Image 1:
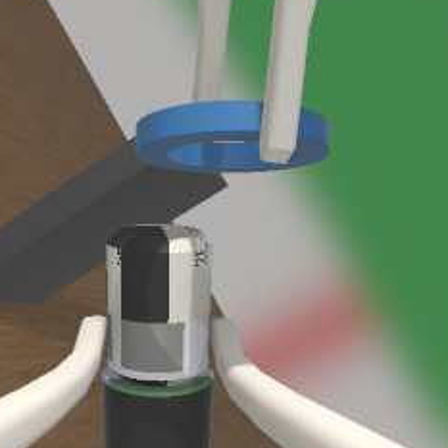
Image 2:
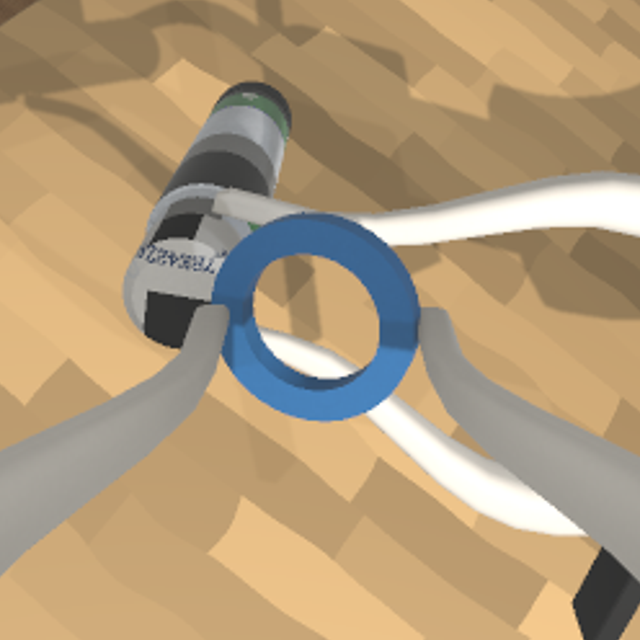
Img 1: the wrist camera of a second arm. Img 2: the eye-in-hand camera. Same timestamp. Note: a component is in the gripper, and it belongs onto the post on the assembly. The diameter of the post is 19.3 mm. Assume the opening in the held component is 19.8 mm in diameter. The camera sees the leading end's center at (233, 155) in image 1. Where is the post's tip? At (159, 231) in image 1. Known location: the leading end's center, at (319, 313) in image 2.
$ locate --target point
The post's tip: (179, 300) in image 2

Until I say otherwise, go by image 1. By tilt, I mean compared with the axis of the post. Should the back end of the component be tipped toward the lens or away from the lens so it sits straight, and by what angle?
Toward the lens, 17°
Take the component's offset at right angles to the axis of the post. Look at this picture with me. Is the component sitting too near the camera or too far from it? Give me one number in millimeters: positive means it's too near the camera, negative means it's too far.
+19.8 mm
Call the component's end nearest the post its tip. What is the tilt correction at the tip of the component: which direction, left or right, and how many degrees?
Left, 2°
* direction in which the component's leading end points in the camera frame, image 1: [0.01, 1.00, 0.04]
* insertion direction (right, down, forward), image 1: [-0.01, 0.95, 0.32]
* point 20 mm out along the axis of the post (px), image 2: (157, 357)
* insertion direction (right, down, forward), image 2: [-0.02, -0.45, 0.89]
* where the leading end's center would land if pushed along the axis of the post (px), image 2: (322, 272)
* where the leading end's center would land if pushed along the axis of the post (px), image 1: (229, 256)
